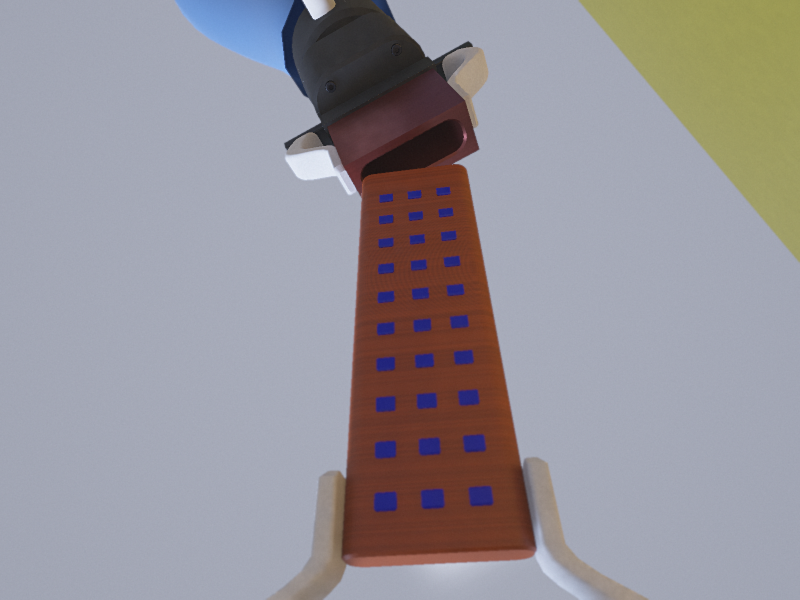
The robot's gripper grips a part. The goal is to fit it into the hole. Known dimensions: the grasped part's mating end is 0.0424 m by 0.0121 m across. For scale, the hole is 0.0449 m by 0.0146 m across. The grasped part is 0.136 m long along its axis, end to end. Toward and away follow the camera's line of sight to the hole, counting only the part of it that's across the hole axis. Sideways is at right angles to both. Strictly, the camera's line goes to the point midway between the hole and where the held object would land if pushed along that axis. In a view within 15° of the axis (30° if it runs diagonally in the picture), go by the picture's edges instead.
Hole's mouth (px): (413, 157)
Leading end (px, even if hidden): (414, 180)
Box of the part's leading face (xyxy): [364, 164, 465, 196]
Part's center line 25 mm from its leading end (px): (417, 222)
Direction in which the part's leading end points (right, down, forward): [-0.02, -0.77, 0.64]
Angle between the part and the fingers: 0°
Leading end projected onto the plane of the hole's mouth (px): (409, 171)
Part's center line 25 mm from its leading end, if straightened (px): (435, 214)

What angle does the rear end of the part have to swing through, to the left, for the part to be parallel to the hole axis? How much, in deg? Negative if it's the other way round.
-16

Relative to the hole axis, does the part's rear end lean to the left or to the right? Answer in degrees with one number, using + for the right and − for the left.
-16

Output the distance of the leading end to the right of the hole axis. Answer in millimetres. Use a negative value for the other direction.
-4.6

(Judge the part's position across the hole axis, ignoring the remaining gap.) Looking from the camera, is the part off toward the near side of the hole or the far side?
Far side

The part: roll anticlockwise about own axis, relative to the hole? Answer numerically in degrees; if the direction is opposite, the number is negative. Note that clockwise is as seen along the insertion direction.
-14

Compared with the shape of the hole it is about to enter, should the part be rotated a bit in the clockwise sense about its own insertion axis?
No
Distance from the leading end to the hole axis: 6.1 mm
